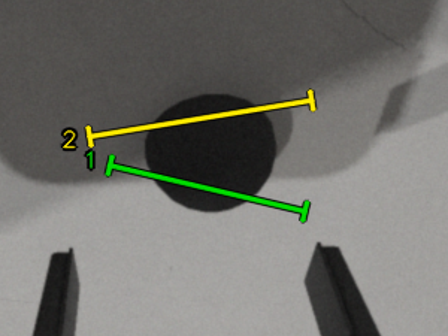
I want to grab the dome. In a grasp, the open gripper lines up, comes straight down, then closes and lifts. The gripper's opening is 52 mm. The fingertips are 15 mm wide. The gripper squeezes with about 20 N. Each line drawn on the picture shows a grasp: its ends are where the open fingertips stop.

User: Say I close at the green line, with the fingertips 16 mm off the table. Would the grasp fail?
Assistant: Yes.
